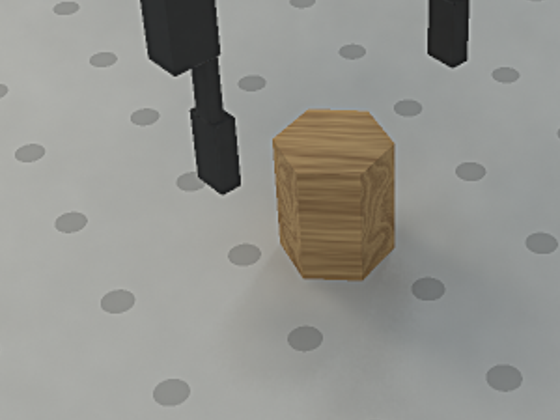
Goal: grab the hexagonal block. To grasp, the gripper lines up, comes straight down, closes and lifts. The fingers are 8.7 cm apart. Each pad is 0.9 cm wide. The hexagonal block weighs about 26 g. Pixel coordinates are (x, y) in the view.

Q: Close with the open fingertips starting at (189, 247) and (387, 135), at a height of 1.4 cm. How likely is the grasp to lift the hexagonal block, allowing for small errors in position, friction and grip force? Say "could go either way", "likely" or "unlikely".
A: could go either way
